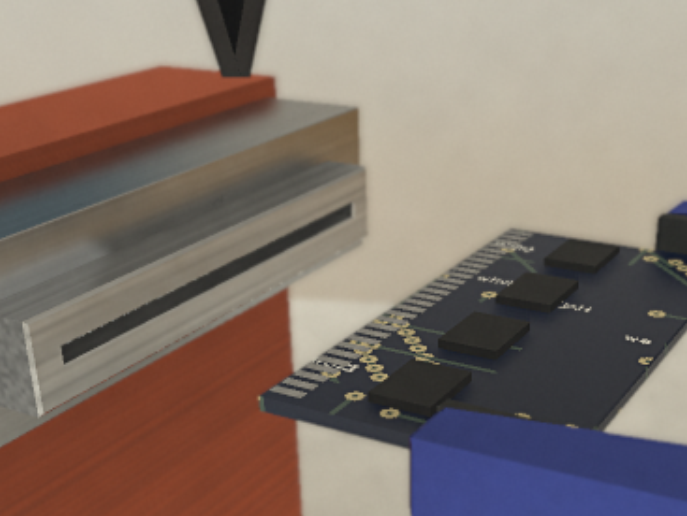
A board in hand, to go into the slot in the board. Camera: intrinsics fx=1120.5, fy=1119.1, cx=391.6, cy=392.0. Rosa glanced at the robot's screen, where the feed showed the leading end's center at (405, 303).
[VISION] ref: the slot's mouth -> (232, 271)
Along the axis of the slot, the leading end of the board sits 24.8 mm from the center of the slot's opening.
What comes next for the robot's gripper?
It's lined up and straight, so slide it straight in.
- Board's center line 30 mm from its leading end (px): (660, 352)
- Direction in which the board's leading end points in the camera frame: [-0.87, -0.21, 0.45]
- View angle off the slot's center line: 54°
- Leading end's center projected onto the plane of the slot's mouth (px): (232, 269)
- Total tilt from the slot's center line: 0°
